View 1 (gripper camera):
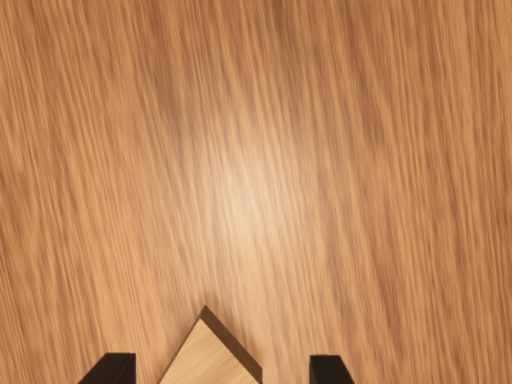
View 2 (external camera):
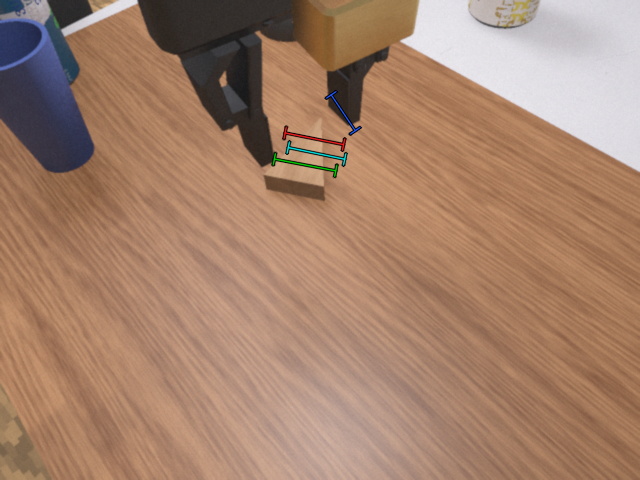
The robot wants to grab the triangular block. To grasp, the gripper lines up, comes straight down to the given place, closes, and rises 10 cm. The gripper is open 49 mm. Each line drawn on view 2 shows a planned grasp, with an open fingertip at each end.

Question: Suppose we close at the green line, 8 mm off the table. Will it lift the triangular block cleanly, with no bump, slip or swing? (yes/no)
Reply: yes
